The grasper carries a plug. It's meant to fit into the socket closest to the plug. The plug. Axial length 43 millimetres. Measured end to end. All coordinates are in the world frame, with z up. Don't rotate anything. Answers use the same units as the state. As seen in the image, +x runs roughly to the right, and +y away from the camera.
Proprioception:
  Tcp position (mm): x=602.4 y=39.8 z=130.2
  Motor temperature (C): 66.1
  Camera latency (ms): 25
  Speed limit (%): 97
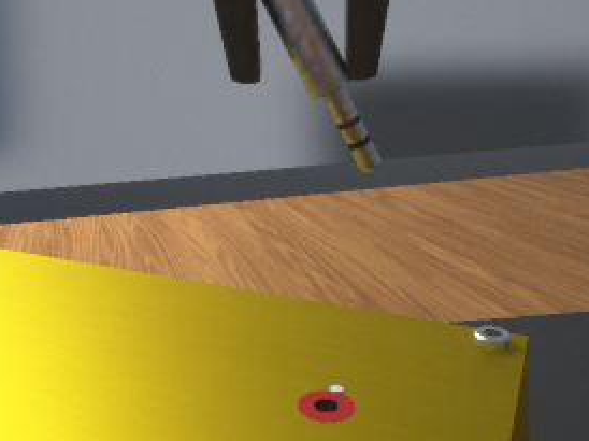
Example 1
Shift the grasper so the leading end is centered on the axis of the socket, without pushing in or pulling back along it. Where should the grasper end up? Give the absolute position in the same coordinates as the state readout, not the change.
x=594.4 y=37.2 z=130.2
